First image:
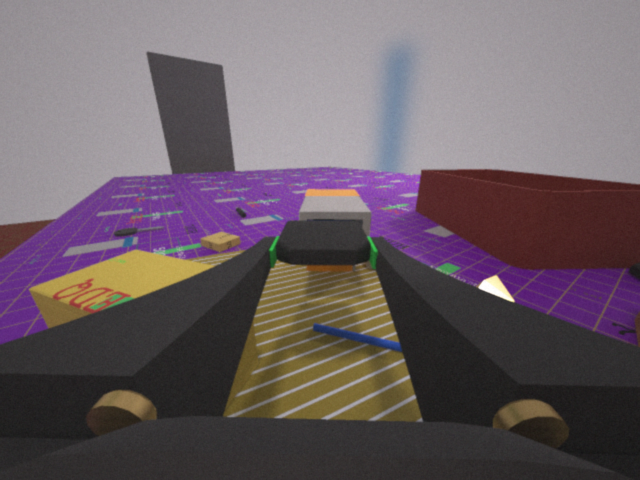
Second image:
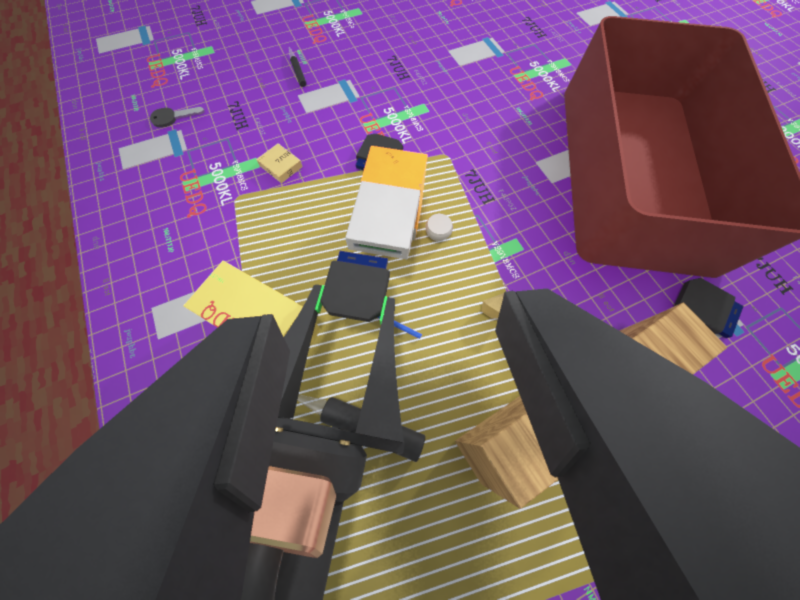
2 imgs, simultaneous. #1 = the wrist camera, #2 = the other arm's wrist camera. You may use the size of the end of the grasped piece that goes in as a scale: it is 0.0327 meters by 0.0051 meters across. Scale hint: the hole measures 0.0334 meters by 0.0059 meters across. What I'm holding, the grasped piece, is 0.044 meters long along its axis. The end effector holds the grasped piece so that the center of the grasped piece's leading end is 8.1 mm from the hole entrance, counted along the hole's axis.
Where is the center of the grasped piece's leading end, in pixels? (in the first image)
[322, 224]
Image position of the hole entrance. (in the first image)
[334, 223]
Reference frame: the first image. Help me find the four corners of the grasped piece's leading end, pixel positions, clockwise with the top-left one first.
[293, 220], [352, 220], [351, 229], [294, 228]
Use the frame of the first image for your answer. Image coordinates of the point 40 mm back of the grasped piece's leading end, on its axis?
[323, 253]
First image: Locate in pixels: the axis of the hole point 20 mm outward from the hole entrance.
[336, 235]
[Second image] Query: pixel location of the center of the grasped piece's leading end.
[364, 256]
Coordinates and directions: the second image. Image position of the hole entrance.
[377, 249]
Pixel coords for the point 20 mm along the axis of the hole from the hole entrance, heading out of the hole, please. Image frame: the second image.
[371, 275]
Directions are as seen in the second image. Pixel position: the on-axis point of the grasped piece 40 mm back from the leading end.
[350, 311]
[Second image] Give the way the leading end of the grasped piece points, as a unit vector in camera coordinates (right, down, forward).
[0.17, -0.91, 0.37]
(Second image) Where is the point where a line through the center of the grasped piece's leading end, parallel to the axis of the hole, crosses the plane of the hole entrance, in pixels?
[366, 245]
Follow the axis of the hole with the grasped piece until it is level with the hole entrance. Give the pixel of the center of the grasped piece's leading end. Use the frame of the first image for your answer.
[322, 220]
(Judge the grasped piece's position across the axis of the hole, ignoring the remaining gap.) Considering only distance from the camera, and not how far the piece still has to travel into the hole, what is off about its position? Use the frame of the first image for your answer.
It is too close to the camera
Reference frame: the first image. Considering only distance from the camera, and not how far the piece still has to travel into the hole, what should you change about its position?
Move it farther from the camera
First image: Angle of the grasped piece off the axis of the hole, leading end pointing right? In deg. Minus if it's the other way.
0
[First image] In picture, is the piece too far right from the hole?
No
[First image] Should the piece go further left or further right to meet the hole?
right
